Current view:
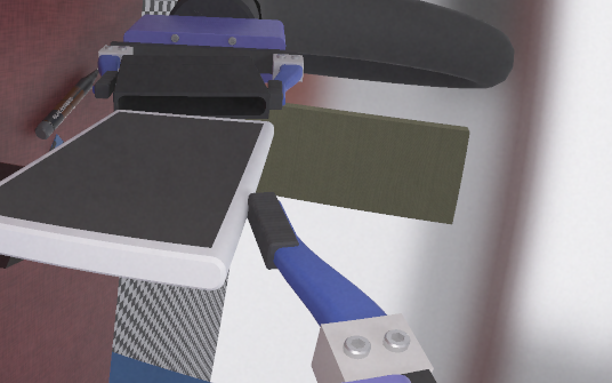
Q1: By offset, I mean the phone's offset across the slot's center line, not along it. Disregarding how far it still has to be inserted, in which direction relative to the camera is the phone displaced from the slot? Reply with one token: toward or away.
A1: toward
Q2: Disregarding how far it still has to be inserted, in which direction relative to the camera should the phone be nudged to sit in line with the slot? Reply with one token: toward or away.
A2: away
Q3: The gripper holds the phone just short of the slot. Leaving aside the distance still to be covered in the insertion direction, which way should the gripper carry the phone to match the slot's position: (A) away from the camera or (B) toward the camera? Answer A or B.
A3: A
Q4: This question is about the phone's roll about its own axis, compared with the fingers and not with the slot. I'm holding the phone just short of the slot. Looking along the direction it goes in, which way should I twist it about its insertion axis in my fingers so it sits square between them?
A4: Counterclockwise
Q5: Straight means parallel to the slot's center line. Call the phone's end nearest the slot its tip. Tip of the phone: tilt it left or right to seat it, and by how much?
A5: Left by 13°
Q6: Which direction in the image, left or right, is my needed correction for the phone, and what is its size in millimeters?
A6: Right, 1.1 mm
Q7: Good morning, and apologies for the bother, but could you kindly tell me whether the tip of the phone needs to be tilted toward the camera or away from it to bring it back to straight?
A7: Toward
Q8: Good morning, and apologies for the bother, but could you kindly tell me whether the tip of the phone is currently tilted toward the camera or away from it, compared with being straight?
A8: Away
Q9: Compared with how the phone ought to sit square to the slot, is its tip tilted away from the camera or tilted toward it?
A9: Away from the camera
